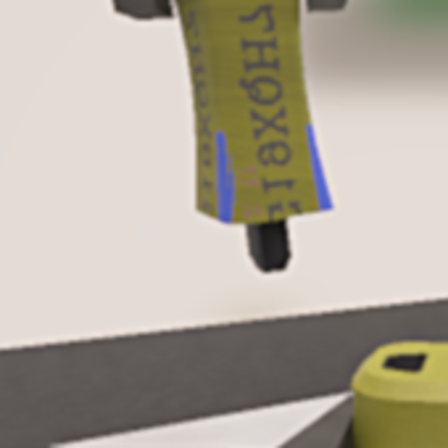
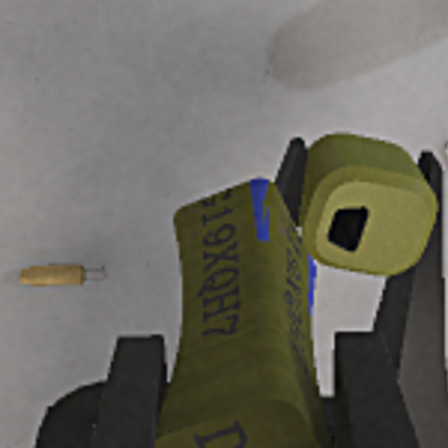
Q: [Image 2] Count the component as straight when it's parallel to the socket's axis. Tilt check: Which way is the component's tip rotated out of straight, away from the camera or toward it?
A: The tip is rotated 2° toward the camera.
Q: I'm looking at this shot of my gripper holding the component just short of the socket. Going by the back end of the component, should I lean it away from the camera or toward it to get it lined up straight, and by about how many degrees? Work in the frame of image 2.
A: Toward the camera, 2°
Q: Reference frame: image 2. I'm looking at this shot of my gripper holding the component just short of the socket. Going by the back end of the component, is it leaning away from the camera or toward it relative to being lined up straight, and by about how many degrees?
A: Away from the camera, 2°
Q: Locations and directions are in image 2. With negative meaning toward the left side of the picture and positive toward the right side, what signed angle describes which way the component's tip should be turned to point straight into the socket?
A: -4°
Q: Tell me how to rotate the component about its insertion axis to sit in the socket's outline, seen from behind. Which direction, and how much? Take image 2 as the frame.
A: Clockwise, 39 degrees
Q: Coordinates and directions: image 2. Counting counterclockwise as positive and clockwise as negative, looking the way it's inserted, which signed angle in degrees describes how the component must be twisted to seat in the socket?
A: -39°
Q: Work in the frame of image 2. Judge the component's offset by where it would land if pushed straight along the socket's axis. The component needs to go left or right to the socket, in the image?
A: Right
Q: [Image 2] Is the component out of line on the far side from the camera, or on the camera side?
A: On the camera side, 16 mm.
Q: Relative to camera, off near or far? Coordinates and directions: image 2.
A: Near
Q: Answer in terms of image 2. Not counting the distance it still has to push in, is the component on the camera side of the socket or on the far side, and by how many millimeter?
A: On the camera side, 16 mm.
